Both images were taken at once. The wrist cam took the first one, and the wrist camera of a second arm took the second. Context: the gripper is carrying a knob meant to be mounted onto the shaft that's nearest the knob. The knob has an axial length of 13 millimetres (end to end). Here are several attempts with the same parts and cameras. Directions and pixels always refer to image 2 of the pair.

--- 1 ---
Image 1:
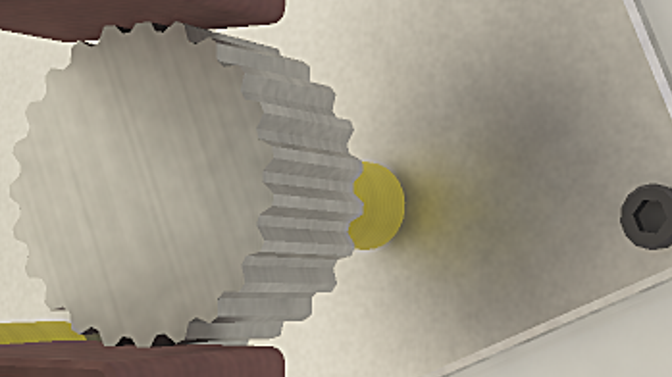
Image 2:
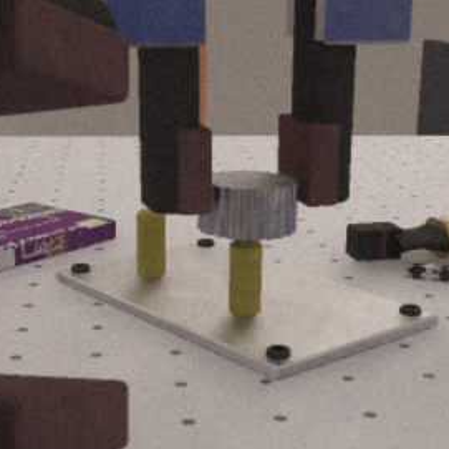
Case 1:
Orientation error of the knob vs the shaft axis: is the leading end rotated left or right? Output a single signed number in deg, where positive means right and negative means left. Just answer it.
-0.6

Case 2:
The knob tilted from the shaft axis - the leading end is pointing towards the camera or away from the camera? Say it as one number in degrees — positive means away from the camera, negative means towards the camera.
-0.3

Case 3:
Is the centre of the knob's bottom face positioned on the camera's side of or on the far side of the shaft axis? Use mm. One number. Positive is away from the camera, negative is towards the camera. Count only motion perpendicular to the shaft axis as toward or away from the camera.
0
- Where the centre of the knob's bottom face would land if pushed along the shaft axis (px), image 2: x=246, y=238

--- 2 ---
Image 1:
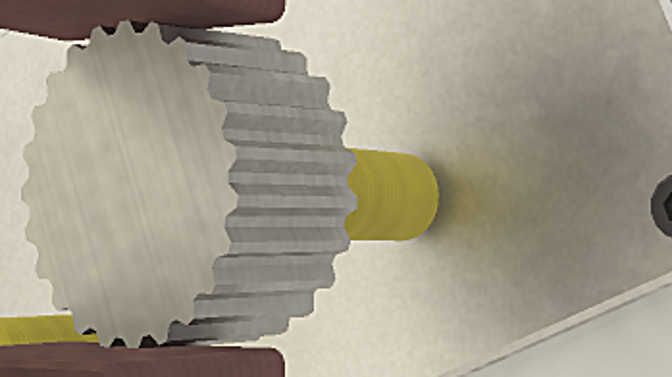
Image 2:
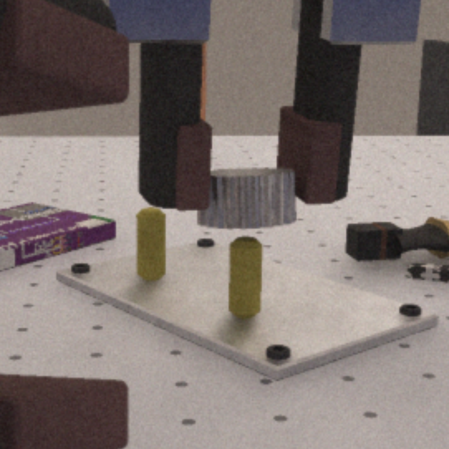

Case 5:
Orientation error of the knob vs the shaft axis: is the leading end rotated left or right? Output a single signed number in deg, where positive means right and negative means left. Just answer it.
2.8

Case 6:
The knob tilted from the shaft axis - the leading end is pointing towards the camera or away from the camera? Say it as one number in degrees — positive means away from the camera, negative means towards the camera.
-5.9

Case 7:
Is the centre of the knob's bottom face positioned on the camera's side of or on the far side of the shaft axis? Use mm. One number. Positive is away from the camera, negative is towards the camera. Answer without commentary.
0
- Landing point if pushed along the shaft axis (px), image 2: x=246, y=238

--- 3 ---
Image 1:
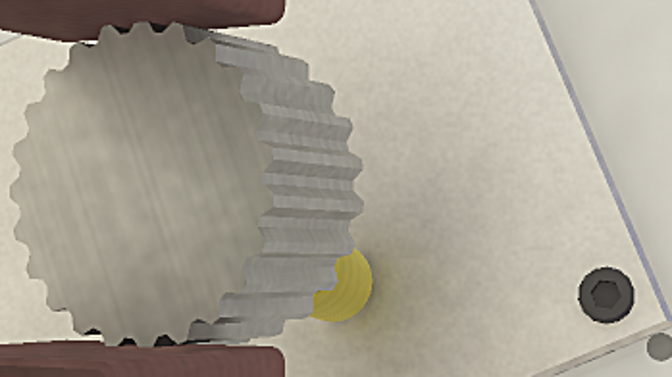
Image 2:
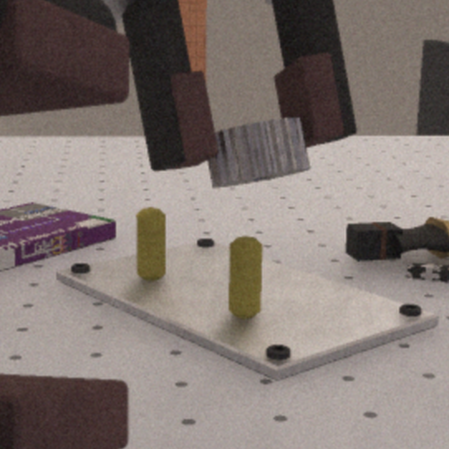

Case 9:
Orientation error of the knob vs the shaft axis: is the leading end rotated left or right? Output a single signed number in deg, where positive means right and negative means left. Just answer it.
12.0

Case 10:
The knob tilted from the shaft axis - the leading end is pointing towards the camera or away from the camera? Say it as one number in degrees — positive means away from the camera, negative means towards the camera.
-14.6

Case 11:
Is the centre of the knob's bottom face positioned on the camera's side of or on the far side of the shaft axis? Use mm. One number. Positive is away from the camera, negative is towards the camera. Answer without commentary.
1
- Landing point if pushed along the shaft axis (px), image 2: x=259, y=237

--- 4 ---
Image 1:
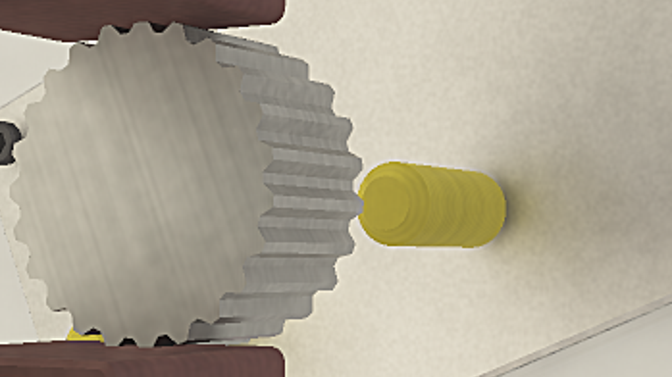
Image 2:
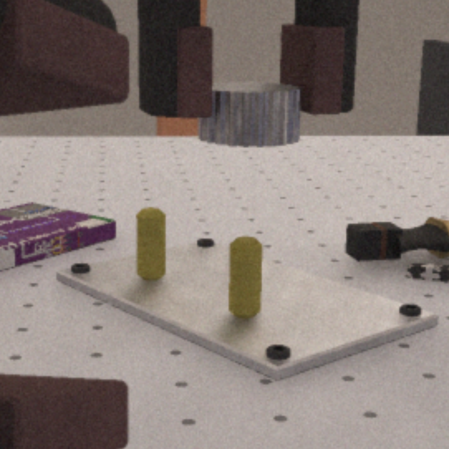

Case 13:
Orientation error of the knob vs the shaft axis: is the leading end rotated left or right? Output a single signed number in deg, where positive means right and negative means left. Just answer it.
0.0

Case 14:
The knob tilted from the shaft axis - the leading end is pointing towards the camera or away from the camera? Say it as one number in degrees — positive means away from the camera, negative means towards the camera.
0.0

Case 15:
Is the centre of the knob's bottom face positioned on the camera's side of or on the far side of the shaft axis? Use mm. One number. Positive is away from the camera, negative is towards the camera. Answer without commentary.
0
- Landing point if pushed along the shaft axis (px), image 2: x=246, y=238

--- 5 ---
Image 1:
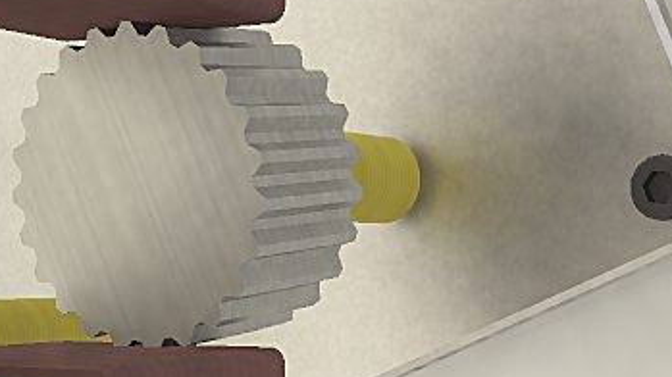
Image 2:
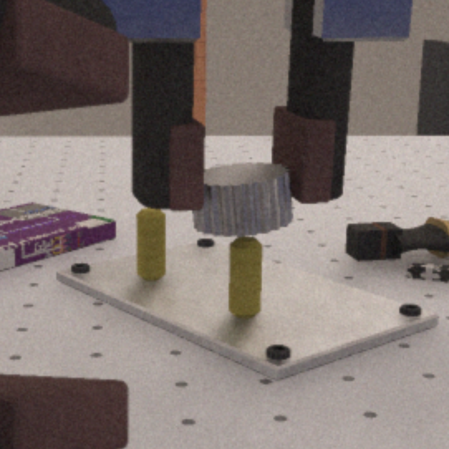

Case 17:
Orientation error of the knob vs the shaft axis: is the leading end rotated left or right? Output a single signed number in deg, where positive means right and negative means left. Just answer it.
5.7

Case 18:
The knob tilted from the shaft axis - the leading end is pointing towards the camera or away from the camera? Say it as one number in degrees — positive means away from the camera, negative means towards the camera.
1.9

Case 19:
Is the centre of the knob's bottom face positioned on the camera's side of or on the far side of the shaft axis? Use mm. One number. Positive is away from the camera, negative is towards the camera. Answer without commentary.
-1
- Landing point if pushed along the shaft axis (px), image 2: x=243, y=240

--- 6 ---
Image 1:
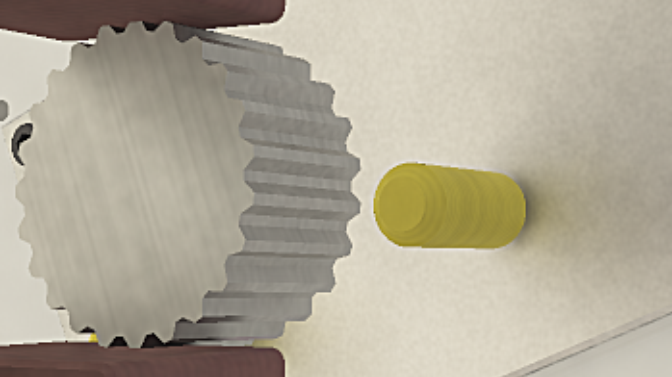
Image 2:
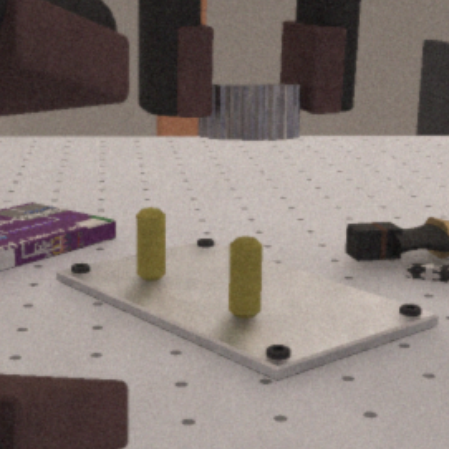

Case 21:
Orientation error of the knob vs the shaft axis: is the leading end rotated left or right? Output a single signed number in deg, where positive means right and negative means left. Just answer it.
0.3

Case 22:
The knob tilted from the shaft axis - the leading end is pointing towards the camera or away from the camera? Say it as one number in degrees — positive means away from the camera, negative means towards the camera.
-4.3

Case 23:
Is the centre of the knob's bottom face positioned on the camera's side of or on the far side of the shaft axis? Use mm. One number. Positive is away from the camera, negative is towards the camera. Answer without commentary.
0
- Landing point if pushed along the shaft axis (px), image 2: x=246, y=238
